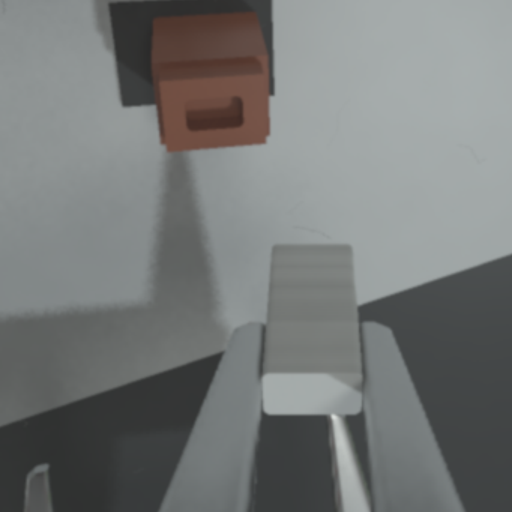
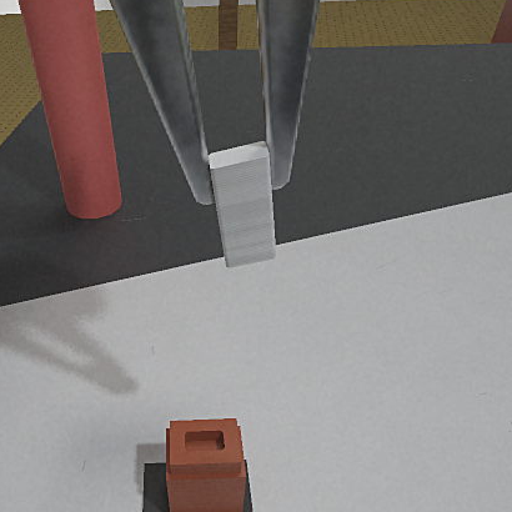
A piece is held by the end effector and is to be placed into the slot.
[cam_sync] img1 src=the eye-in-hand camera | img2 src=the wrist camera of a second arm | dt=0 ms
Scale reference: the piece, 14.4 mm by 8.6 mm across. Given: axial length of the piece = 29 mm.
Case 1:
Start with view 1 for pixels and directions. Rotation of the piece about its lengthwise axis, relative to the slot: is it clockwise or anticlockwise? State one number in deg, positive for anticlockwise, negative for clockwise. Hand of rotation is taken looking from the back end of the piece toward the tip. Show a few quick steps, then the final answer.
Across its tip, its midline runs from (272, 262) to (352, 262)
Matched to the slot, that would run from (272, 262) to (352, 262)
So it's rolled about 0°
Final answer: 0
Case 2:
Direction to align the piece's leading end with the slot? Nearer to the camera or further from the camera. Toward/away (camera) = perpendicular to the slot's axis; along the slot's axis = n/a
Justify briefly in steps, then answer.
View 1: tip at (312, 262), slot at (214, 113)
View 2: tip at (249, 255), slot at (204, 440)
Let g be the gap along the axis, d the offset away from view 1's camera, and s the offset to the right in view 1
s ≈ 15.1 mm
In view 1 it looks 28.3 mm out along the axis: 0.47 g + 0.88 d - 0.07 s = 28.3
In view 2 it looks 53.9 mm out along the axis: 0.59 g - 0.8 d + 0.12 s = 53.9
Solving: g = 77.4 mm, d = -8.0 mm
Final answer: further
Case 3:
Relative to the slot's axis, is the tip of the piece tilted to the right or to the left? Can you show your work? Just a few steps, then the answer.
Tip at (312, 262)
20 mm back along its center line: (312, 347)
If it were straight, that would be at (333, 345)
The difference has a component of 21.2 px to the left
At about 6.43 px/mm, that's 21.2 / 6.43 = 3.3 mm
Its back end leans asin(3.3 / 20) = 9° that way, so its tip points to the right
Final answer: right
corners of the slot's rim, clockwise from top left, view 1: (184, 100), (242, 95), (244, 127), (187, 131)
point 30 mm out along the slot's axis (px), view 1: (221, 173)
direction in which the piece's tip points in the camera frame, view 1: [0.00, -0.47, 0.88]
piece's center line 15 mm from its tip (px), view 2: (244, 207)
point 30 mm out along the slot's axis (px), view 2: (204, 390)
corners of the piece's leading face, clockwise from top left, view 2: (224, 251), (272, 242), (276, 258), (226, 268)
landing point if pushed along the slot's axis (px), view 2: (237, 420)
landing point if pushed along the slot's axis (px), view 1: (264, 77)
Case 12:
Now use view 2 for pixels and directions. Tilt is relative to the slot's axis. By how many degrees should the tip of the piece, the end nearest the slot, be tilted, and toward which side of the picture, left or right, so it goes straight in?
9° to the left
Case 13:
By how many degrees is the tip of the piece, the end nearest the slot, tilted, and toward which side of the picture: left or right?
9° to the right
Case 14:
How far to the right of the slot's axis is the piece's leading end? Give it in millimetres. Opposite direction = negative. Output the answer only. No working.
13.0
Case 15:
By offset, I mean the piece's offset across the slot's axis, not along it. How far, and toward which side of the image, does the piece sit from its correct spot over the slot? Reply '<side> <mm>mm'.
right 13.0mm
